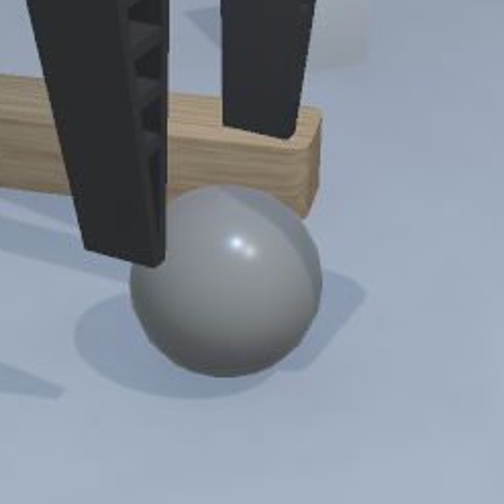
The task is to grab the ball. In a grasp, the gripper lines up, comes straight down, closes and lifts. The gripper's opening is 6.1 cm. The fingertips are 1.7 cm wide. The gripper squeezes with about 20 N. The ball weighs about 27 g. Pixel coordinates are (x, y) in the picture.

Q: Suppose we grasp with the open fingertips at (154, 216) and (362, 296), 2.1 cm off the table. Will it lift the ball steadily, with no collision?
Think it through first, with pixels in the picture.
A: Way in: clear.
The fingers overlap it by 2.2 cm from their tips.
Width at the pads: 4.1 cm
Once gripped, the pads press on it about 20° from head-on.
Weight: about 27 g
Center of mass: (225, 281), 1.4 cm horizontally from the middle of where it's gripped
The pads can hold that.
Answer: Yes.
